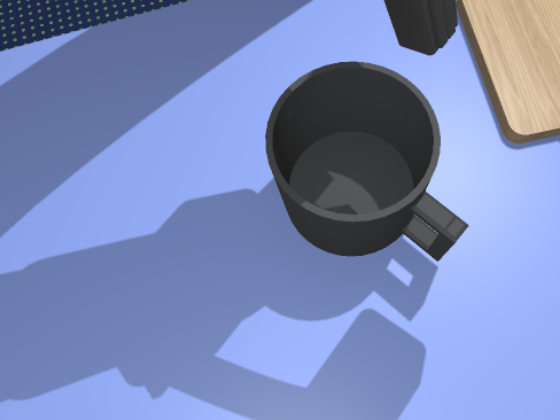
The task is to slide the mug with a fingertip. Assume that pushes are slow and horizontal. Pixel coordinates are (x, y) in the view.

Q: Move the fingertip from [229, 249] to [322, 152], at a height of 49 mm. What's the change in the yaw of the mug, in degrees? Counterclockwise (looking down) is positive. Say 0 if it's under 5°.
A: -25
